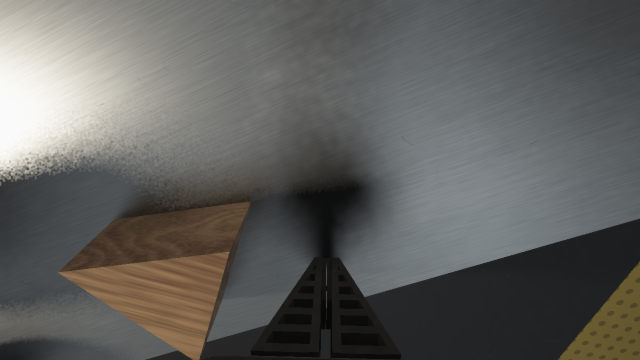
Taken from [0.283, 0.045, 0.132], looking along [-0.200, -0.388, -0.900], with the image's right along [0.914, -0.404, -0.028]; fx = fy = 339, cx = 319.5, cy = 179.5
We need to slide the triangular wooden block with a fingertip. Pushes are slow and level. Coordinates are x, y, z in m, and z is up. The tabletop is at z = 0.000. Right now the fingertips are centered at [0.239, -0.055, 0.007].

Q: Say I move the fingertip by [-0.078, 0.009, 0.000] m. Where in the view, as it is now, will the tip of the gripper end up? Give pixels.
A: [179, 304]

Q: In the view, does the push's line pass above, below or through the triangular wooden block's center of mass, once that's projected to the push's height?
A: Below it

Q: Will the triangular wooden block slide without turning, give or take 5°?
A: No.
